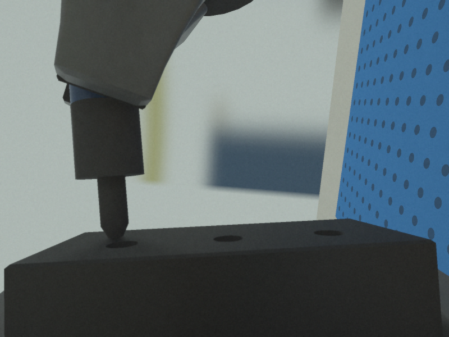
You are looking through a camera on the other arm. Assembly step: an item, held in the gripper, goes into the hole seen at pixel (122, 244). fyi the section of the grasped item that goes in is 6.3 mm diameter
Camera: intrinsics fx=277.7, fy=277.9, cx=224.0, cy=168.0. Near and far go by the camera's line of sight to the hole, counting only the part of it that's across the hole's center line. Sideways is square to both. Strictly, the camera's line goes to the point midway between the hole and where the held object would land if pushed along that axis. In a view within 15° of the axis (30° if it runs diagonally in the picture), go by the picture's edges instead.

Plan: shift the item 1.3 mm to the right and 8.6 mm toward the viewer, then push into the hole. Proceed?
Not yet. Swing the item's rear end 3° to the right, pivoting on its tip. Then make that move, and push it straight in.
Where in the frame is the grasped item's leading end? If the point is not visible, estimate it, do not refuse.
(115, 236)
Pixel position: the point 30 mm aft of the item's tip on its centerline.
(106, 111)
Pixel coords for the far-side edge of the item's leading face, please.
(115, 235)
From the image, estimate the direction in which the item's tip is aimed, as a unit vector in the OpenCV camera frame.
[0.09, 0.99, -0.04]
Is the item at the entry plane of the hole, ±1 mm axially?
yes
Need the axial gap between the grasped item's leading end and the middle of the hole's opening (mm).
0.2 mm
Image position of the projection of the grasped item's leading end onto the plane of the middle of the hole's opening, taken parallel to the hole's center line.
(115, 237)
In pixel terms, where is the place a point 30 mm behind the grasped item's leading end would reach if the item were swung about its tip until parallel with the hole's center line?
(112, 110)
